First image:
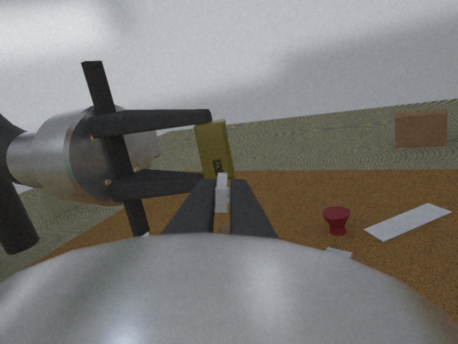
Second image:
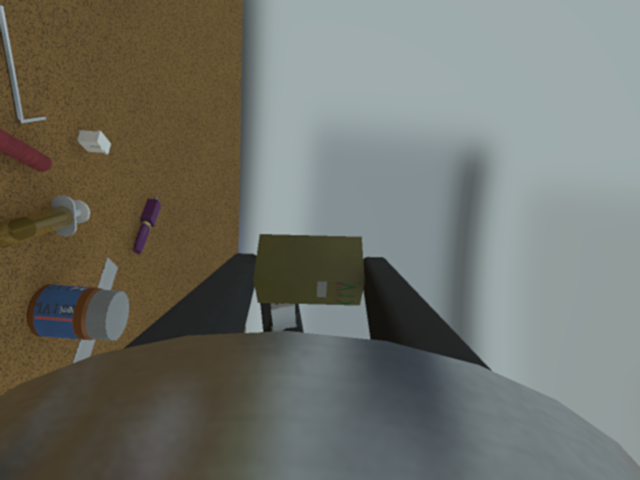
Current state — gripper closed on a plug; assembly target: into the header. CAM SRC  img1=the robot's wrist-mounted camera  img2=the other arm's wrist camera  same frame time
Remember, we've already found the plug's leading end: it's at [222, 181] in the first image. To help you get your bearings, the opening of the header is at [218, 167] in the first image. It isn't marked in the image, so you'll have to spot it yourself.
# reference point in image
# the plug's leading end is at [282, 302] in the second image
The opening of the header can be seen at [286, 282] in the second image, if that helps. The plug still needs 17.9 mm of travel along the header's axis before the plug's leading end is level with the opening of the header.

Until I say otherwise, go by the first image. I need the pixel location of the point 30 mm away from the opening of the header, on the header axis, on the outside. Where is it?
[215, 185]
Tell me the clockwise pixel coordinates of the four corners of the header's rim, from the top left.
[212, 160], [220, 158], [223, 174], [215, 176]
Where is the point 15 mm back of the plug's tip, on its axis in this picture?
[221, 191]
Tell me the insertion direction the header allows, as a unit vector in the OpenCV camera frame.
[0.01, -0.28, 0.96]
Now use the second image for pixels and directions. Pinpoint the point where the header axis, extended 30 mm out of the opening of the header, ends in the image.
[289, 323]
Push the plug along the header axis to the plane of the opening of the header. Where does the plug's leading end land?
[279, 276]
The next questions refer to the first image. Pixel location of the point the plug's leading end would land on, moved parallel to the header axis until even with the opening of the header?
[223, 171]
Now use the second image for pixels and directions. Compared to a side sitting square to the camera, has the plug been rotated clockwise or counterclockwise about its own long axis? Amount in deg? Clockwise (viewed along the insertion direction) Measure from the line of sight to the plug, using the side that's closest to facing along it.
3° clockwise
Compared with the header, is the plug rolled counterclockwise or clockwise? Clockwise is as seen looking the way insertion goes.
Clockwise
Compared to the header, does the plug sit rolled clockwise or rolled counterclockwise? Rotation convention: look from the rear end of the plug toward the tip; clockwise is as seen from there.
Clockwise
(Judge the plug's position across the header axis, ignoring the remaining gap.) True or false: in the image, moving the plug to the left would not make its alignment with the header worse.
False
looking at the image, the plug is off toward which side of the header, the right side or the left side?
the left side
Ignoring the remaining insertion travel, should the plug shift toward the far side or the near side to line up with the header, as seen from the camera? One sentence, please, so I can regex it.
It should shift toward the near side.
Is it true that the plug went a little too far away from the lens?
Yes
